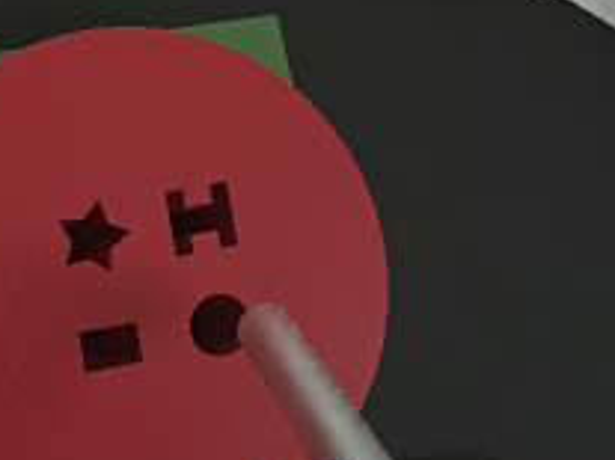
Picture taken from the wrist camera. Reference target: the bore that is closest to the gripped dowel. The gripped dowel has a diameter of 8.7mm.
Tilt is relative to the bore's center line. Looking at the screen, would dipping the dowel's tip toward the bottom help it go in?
Yes
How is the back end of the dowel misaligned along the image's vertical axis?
Tilted down
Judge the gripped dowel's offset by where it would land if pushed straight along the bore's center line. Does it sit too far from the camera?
Yes.
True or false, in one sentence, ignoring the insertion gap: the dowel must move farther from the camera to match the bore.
False, it must not move farther from the camera.
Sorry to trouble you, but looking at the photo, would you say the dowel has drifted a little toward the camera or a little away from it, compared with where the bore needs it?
away
